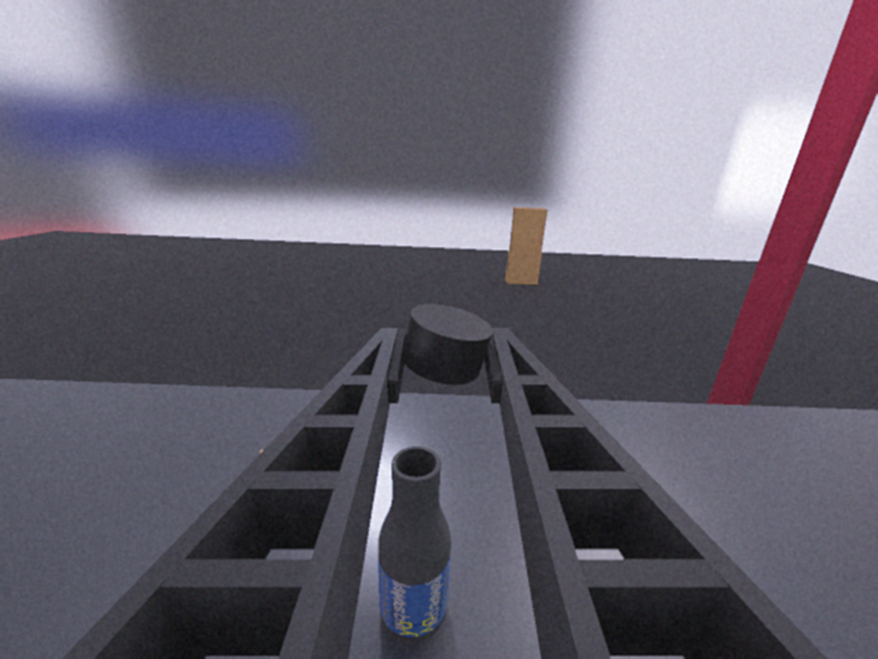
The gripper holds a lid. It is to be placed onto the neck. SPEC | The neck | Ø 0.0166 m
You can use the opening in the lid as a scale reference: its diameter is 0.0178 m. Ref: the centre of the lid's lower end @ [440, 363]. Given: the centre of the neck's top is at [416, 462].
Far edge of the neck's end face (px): [417, 445]
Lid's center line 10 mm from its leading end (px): [449, 331]
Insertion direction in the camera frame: [-0.04, 0.92, 0.39]
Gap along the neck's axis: 40 mm
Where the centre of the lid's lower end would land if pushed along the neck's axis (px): [436, 471]
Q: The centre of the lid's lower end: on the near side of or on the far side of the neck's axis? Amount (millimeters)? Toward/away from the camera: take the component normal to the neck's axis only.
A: 4 mm to the near side
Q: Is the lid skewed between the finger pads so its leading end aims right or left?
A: Left
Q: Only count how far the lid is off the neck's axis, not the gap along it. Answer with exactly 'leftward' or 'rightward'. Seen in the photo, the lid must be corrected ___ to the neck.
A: leftward
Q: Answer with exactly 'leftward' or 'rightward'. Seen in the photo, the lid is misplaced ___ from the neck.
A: rightward
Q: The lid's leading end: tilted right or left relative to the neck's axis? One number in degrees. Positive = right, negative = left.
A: -10.9
